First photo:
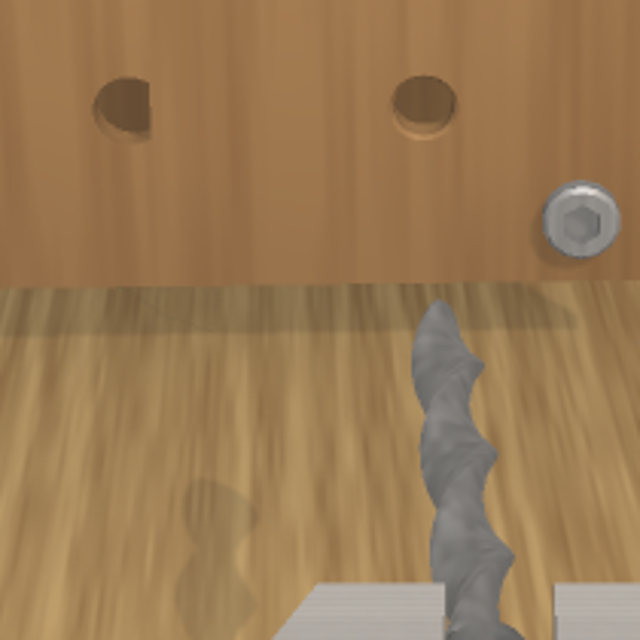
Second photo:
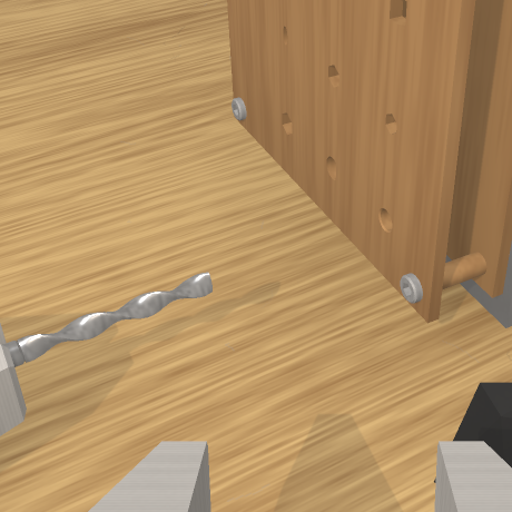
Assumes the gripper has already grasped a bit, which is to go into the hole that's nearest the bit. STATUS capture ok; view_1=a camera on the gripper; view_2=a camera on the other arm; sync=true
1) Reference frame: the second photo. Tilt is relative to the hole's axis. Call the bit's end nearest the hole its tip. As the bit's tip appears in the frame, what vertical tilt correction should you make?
Tip tilted down
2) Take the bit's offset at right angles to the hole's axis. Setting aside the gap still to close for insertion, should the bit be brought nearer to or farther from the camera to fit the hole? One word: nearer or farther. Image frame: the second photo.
farther
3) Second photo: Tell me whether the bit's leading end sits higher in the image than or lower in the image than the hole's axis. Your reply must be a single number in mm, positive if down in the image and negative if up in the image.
1
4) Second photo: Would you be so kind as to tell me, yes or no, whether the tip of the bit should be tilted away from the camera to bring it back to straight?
No
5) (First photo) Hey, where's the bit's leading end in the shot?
(443, 331)
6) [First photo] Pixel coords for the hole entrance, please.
(423, 108)
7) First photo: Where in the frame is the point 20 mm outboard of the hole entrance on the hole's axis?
(424, 209)
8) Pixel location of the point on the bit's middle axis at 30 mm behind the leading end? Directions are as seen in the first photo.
(476, 591)
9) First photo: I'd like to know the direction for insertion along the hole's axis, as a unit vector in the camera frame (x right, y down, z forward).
[-0.03, -0.32, 0.95]
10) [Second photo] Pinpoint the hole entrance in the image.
(385, 220)
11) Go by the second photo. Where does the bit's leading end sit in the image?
(210, 281)
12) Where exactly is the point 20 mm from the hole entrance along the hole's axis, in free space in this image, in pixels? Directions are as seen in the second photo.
(299, 248)
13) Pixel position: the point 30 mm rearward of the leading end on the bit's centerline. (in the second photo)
(54, 339)
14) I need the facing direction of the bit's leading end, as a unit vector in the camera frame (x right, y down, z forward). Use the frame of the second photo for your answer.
[0.85, -0.32, 0.41]
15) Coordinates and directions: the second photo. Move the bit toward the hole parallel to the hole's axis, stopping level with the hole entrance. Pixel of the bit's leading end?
(388, 222)
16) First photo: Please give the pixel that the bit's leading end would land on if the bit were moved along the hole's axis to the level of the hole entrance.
(437, 107)
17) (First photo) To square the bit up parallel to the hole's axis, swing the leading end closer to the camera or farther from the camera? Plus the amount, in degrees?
0 degrees
